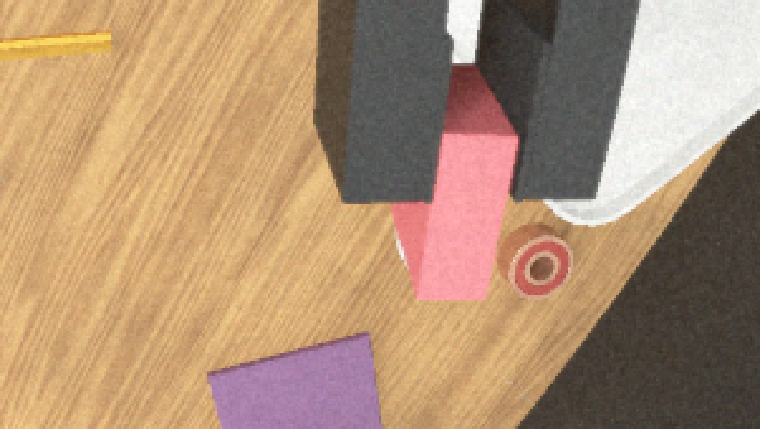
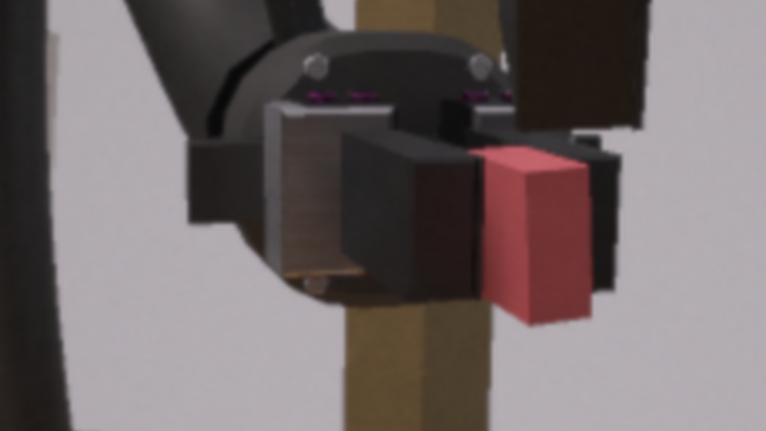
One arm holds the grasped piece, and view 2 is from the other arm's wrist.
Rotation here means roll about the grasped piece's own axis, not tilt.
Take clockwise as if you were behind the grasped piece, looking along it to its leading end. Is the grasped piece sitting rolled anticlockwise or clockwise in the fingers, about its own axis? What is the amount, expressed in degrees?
clockwise, 4 deg
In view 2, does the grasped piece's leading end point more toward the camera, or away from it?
toward
